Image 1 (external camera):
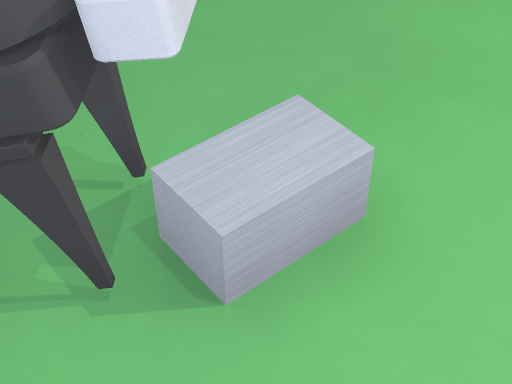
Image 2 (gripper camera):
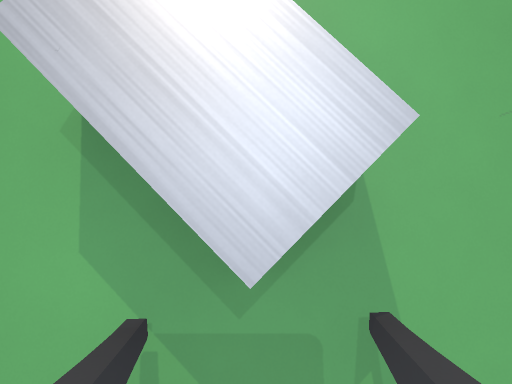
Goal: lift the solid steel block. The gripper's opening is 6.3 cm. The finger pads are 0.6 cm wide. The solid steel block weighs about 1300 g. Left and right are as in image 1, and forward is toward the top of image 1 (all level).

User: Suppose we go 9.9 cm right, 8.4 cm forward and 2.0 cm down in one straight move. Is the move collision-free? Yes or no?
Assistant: No
